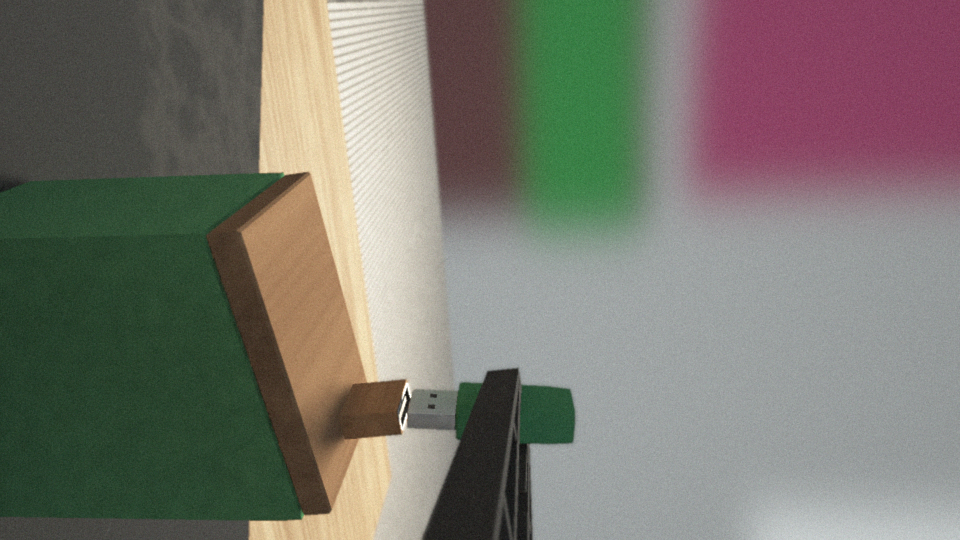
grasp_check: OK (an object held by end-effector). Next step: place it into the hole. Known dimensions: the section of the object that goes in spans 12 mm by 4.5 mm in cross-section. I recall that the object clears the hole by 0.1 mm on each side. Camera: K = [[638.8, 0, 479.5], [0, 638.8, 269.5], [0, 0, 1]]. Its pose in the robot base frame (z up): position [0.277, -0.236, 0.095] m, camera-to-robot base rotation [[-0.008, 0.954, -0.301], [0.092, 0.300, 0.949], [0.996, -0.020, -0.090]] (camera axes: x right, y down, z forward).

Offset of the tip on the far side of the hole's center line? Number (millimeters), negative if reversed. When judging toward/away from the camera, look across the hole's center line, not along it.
-3.1
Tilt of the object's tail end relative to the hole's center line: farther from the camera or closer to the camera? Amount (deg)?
farther, 8.5 deg
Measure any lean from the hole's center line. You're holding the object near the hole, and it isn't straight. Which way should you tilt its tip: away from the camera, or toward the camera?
away
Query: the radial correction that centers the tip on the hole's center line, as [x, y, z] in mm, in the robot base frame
[-1.0, 3.0, 0.1]
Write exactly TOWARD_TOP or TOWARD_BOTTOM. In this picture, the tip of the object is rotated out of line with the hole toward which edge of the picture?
TOWARD_TOP
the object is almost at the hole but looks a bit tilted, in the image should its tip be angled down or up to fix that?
its tip should be angled down.
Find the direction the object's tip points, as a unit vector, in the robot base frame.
[-0.04, -0.09, -1.00]
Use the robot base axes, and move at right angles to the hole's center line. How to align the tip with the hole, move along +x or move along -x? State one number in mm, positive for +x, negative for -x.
-1.0
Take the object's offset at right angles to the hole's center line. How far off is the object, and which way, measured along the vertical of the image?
0.6 mm toward the bottom
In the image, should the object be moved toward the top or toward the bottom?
Top
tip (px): (409,407)
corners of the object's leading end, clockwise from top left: (412,388), (412,403), (406,428), (406,412)
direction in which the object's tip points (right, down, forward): [-1.00, -0.04, 0.01]
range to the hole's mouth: 16.9 cm
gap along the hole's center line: 2.2 mm
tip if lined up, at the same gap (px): (412,405)
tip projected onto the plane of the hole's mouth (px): (401,408)
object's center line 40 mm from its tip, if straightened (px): (568,393)
